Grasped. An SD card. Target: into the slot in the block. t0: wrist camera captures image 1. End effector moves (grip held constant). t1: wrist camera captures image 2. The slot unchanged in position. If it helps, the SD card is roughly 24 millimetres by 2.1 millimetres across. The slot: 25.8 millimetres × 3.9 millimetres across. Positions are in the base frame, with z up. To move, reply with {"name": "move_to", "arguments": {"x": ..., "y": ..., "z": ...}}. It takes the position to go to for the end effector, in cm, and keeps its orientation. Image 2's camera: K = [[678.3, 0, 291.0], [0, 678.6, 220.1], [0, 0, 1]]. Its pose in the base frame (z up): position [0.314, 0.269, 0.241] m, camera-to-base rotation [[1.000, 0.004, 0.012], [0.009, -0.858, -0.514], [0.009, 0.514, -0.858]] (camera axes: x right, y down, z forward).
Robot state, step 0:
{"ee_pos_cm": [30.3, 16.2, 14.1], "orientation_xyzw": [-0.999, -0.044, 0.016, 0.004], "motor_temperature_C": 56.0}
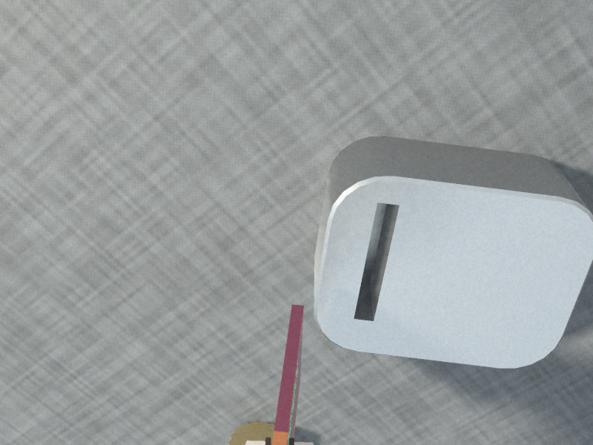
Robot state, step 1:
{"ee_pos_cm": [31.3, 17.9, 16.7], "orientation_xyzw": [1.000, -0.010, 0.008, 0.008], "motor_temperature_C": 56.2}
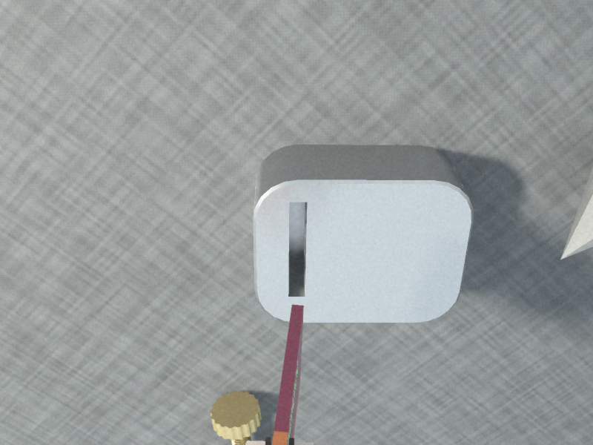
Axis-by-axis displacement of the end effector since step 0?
[1.0, 1.7, 2.6]

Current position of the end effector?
[31.3, 17.9, 16.7]

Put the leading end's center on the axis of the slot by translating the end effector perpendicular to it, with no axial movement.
{"name": "move_to", "arguments": {"x": 31.4, "y": 17.9, "z": 16.7}}

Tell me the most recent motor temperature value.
56.2 C

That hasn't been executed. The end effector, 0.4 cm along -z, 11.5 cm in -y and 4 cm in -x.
{"name": "move_to", "arguments": {"x": 27.3, "y": 6.4, "z": 16.3}}
